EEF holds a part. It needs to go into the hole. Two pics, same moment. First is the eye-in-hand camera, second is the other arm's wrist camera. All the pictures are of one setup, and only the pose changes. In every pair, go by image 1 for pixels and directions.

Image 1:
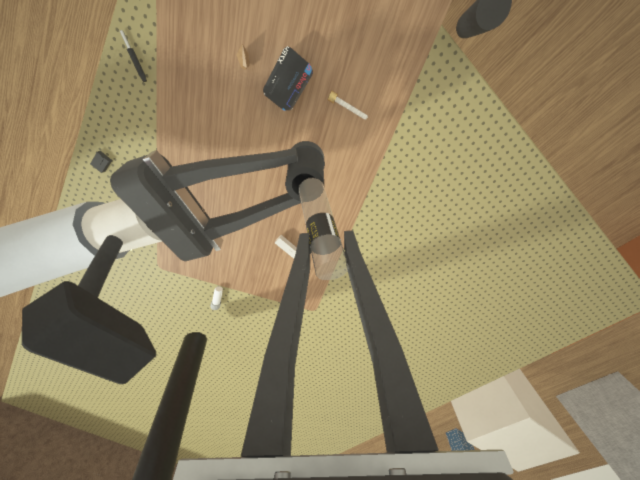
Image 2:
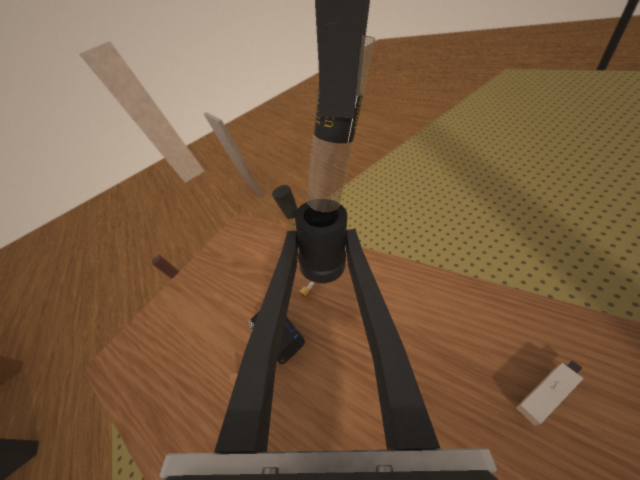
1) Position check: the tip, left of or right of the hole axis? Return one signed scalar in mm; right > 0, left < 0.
5.5
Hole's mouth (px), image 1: (304, 185)

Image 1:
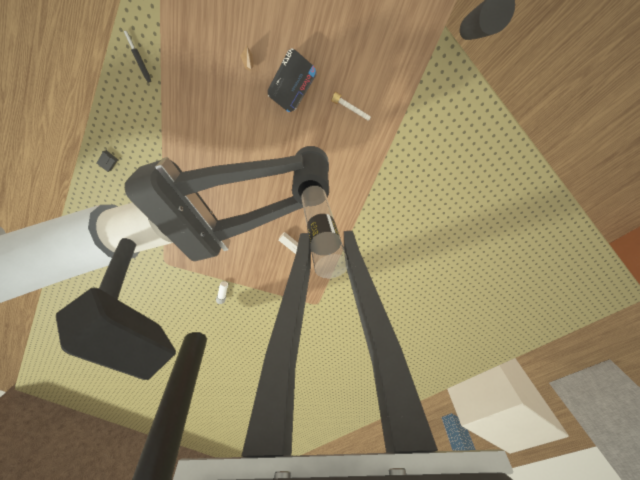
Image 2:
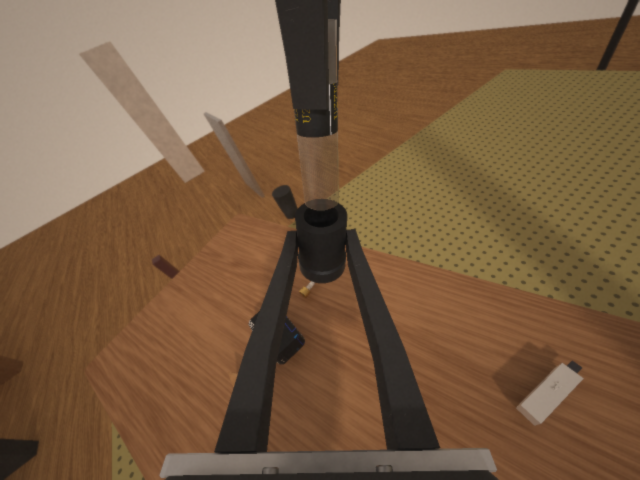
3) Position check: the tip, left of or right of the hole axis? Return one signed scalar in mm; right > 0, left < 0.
2.7
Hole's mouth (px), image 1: (310, 191)

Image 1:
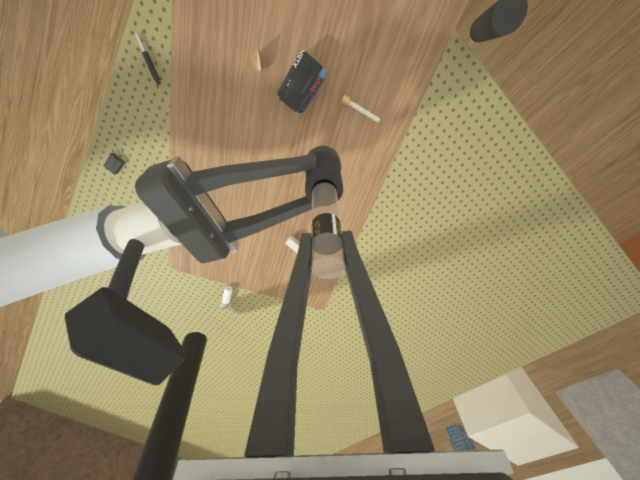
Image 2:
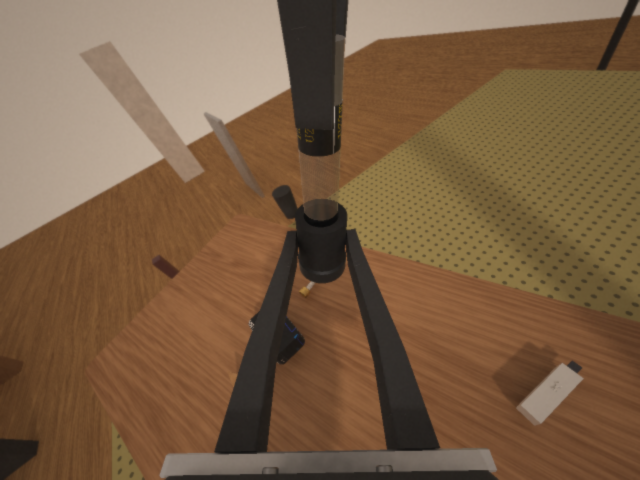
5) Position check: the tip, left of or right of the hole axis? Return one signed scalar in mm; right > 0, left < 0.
0.0
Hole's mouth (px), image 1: (324, 190)
